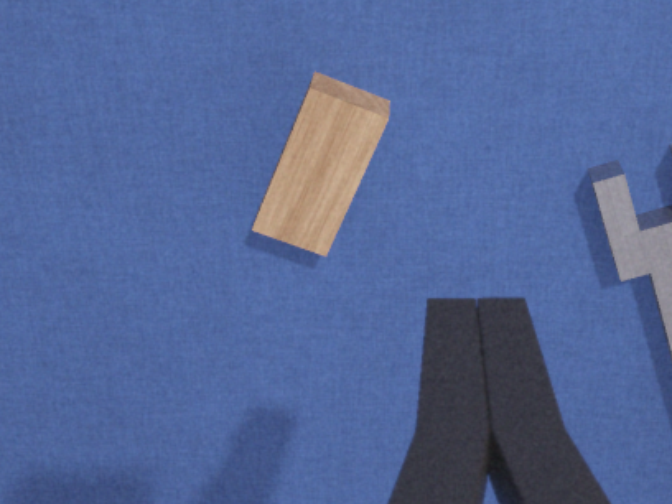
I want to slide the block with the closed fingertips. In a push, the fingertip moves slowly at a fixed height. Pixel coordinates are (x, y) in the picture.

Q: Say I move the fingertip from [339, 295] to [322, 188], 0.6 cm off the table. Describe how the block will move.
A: It slides along with almost no turn.
